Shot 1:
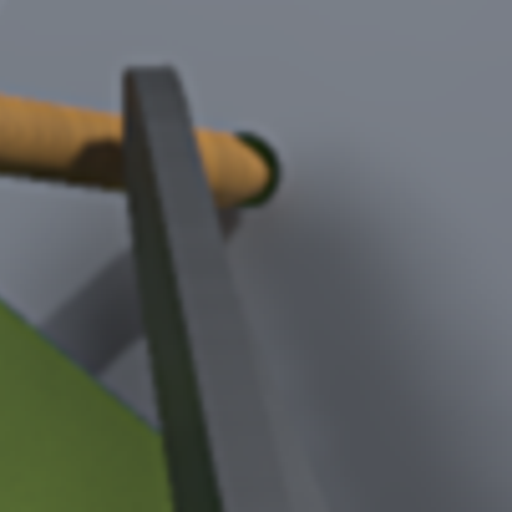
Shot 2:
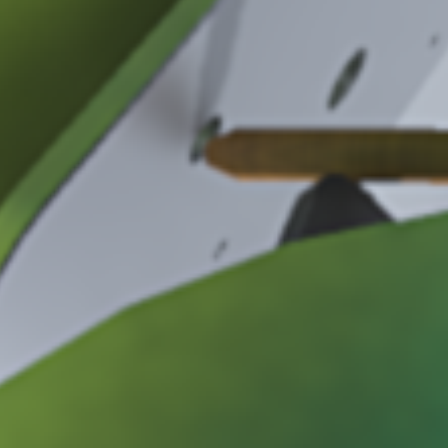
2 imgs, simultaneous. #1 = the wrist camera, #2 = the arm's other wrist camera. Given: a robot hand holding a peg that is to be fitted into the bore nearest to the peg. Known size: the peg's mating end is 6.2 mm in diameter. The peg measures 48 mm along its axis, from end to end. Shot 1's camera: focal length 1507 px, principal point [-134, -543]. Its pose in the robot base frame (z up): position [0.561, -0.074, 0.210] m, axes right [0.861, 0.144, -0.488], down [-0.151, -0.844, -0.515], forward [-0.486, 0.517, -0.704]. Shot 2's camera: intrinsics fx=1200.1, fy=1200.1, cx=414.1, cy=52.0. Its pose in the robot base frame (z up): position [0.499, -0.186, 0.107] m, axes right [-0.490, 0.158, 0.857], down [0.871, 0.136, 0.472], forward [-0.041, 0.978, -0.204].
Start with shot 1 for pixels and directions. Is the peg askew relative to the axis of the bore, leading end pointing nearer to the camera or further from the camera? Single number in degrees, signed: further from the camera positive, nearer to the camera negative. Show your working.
Leading end at [253, 174]
20 mm back along its center line: [79, 147]
If it were straight, that would be at [177, 130]
The difference has a component of 94.3 px further from the camera
At about 11.83 px/mm, that's 94.3 / 11.83 = 8.0 mm
Its tail end leans asin(8.0 / 20) = 24° that way, so its leading end points nearer to the camera
So: -24

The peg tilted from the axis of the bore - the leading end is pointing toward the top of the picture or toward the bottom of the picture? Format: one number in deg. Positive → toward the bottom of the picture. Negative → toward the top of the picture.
-15

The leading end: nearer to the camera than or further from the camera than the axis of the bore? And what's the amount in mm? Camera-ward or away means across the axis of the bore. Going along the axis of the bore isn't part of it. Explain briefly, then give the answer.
Shot 1: leading end at [253, 174], bore at [245, 169]
Shot 2: leading end at [208, 152], bore at [206, 139]
Let g be the gap along the axis, d the offset away from shot 1's camera, and s the offset downward in shot 1
s ≈ 0.0 mm
In shot 1 it looks -0.7 mm out along the axis: 0.33 g + 0.94 d = -0.7
In shot 2 it looks 1.1 mm out along the axis: 0.95 g + 0.1 d - 0.3 s = 1.1
Solving: g = 1.3 mm, d = -1.2 mm
So: Nearer, 1.2 mm
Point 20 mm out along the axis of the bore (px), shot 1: [169, 125]
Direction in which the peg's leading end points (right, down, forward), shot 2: [-0.97, 0.01, 0.23]
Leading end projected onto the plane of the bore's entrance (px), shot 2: [199, 147]
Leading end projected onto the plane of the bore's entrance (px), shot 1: [257, 177]

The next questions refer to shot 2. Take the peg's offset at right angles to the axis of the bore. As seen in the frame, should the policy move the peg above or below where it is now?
Above

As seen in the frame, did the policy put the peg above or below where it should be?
Below
